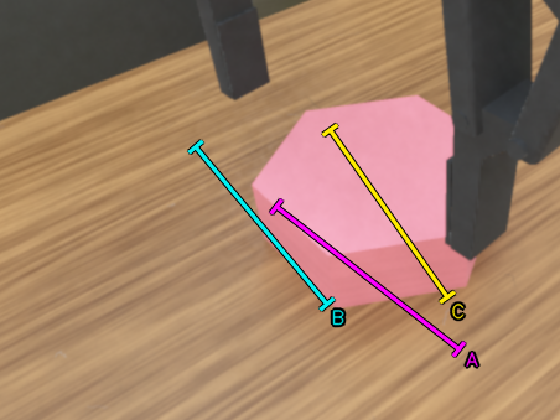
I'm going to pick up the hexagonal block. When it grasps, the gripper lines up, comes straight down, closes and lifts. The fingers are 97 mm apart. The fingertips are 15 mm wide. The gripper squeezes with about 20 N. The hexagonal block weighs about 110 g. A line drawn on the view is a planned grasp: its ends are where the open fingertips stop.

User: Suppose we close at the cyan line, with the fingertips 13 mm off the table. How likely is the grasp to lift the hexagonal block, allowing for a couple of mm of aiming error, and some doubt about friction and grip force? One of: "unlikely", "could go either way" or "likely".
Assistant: unlikely
